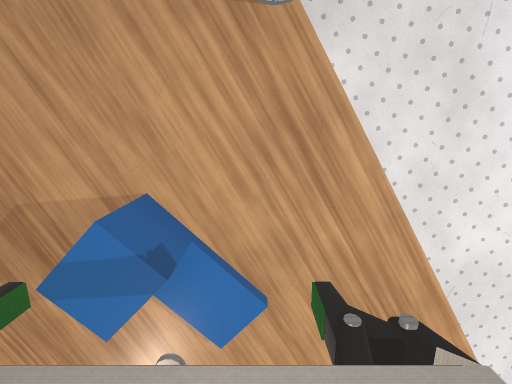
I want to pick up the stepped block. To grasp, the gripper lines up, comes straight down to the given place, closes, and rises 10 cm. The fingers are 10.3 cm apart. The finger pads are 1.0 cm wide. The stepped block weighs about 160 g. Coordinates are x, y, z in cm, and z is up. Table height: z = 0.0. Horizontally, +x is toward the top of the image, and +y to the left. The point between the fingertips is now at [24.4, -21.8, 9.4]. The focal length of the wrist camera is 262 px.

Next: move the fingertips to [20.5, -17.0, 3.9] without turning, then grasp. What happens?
It slips out as the fingers close.

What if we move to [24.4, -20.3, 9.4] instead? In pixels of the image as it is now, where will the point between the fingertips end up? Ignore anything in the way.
[127, 293]

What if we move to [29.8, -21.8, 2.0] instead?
[203, 139]

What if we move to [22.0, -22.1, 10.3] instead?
[175, 369]

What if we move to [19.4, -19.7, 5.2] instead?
[163, 329]

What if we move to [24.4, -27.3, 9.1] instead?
[319, 290]

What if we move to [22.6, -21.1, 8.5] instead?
[162, 320]

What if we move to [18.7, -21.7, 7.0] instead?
[191, 366]
